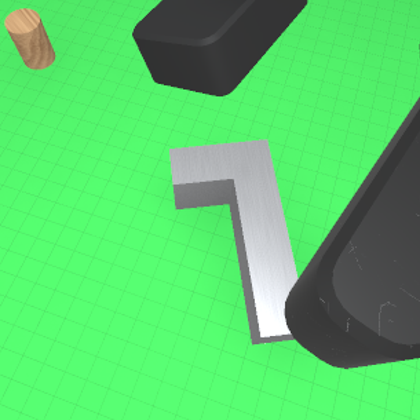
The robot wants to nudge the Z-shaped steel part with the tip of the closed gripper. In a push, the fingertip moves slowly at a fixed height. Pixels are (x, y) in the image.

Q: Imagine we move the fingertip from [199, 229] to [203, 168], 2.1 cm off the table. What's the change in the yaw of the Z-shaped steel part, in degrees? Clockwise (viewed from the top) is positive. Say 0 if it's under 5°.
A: 13
